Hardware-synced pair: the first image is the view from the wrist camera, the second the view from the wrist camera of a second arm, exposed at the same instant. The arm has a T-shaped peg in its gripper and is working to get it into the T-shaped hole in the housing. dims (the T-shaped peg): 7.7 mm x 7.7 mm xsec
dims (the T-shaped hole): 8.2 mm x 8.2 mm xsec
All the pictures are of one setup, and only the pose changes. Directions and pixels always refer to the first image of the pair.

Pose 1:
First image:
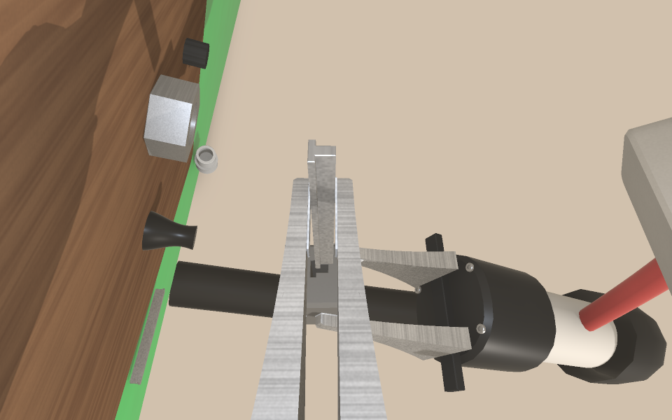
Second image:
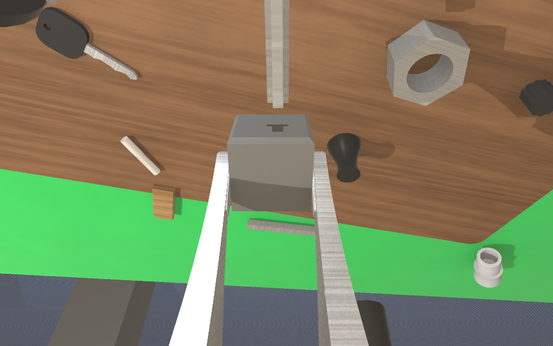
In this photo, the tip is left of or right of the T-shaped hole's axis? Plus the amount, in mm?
right, 2.7 mm
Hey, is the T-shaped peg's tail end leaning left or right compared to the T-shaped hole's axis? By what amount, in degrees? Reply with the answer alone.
right, 1°
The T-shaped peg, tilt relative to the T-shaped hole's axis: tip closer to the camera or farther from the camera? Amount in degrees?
farther, 1°
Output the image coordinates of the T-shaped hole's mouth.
[319, 268]
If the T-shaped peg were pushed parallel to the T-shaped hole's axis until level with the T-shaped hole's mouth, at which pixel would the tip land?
[325, 268]
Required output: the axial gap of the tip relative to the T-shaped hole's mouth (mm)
9.6 mm

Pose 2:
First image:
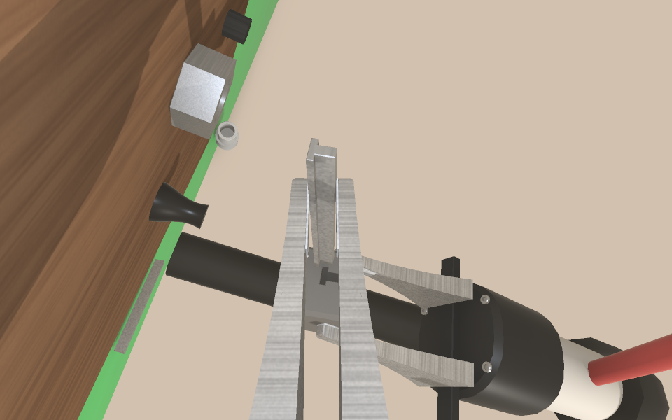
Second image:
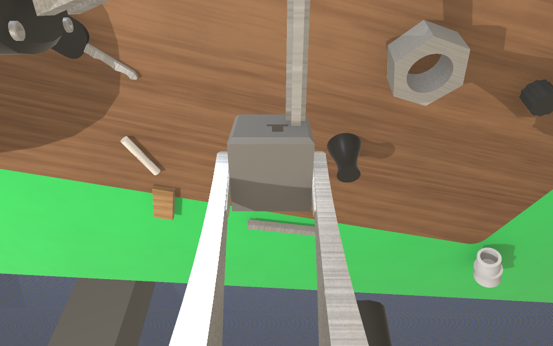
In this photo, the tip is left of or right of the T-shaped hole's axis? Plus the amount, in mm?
left, 3.3 mm
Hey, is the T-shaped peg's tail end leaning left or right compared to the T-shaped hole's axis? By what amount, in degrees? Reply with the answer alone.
left, 3°
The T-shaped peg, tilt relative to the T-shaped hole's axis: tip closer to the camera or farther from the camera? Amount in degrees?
0°
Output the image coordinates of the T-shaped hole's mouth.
[330, 276]
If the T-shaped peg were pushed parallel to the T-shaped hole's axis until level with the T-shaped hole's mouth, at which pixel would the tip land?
[324, 260]
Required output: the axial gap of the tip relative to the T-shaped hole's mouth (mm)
0.3 mm

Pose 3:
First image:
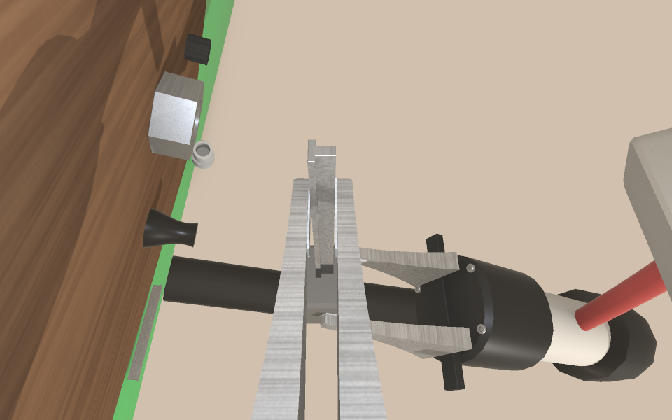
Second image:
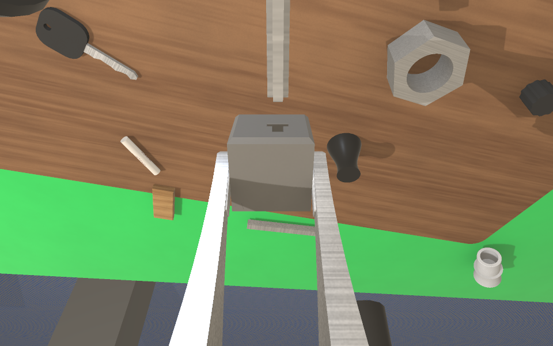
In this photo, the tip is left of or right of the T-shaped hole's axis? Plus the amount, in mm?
0.0 mm
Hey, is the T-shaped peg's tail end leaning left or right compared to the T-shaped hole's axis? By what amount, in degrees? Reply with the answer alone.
0°
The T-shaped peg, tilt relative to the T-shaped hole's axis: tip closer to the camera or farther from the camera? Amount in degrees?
0°
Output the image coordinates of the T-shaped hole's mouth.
[324, 269]
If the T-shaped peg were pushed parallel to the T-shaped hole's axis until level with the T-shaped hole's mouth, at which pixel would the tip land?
[324, 269]
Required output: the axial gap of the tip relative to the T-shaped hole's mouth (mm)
10.9 mm

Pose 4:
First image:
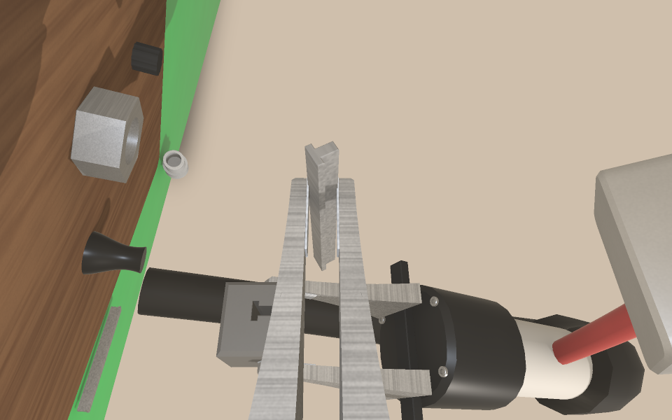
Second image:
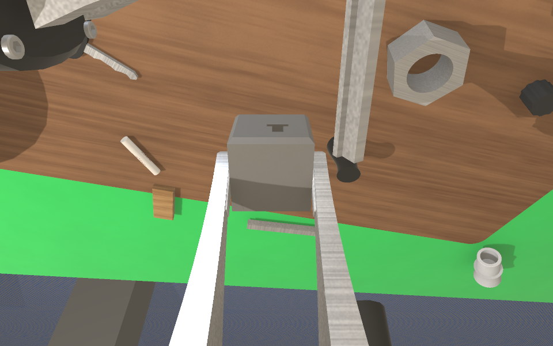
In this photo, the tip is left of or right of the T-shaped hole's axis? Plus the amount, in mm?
right, 31.2 mm
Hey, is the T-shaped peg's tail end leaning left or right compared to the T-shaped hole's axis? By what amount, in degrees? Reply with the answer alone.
0°
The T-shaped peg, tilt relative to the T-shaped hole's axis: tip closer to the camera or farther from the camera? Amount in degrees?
0°
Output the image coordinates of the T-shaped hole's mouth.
[261, 310]
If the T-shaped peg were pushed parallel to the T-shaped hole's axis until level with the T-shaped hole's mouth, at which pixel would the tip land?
[325, 260]
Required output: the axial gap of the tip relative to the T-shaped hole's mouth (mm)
0.4 mm
